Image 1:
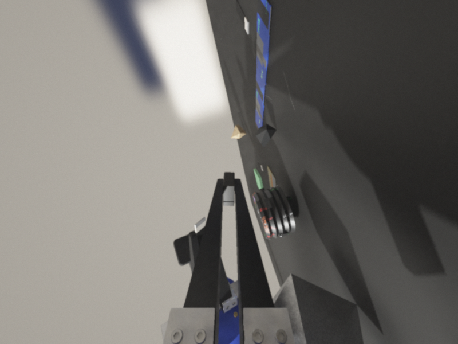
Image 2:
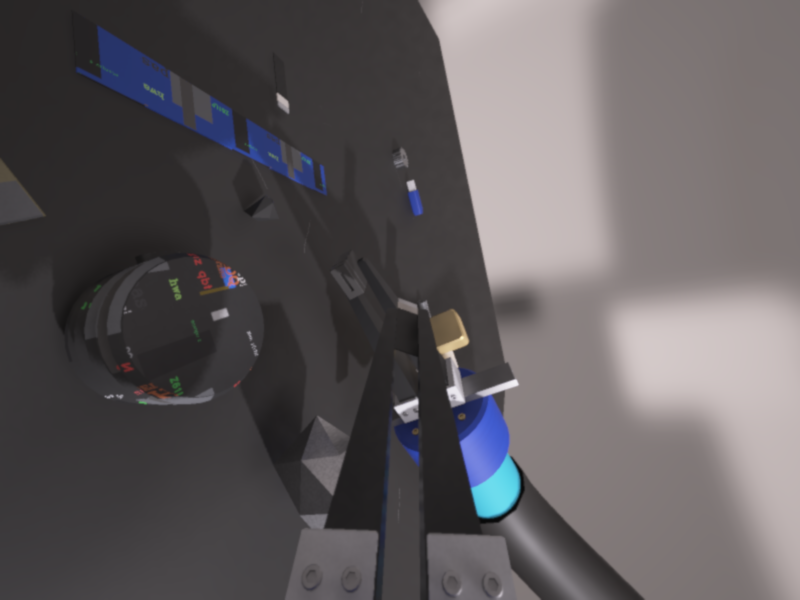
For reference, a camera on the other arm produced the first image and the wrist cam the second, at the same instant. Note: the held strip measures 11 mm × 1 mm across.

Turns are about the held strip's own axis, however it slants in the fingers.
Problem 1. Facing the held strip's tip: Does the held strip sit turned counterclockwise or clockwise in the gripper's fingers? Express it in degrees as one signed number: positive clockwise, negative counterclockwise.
-22
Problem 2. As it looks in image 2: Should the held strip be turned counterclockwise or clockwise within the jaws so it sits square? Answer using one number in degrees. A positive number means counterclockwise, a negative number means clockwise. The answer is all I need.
22
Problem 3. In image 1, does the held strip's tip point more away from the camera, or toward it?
toward
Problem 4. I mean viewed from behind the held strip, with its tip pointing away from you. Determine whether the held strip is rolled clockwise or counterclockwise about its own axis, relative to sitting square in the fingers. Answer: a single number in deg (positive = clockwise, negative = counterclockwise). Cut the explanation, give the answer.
22
